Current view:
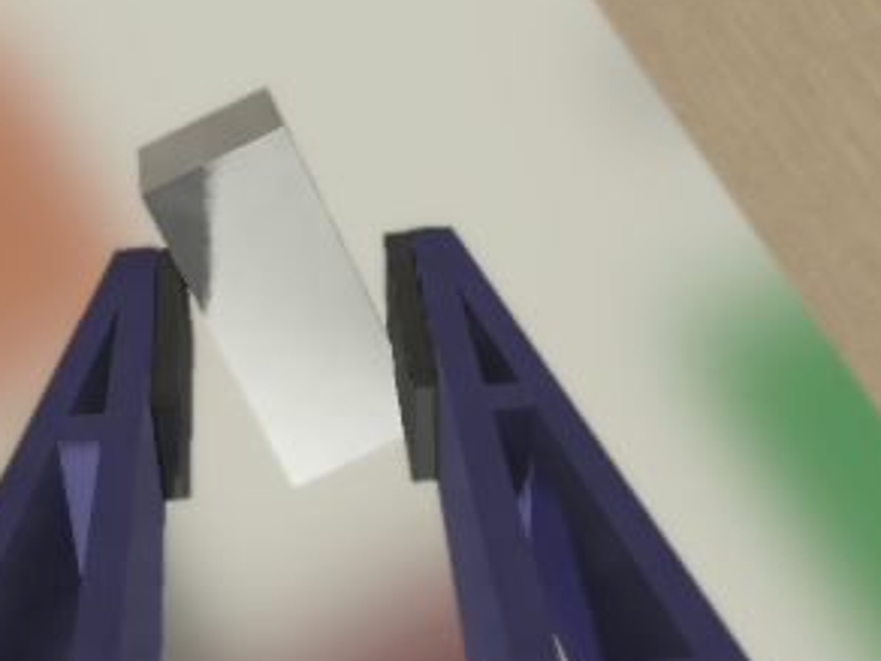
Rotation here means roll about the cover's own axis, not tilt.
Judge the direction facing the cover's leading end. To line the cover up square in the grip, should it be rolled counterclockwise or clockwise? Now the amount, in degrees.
21.3° counterclockwise
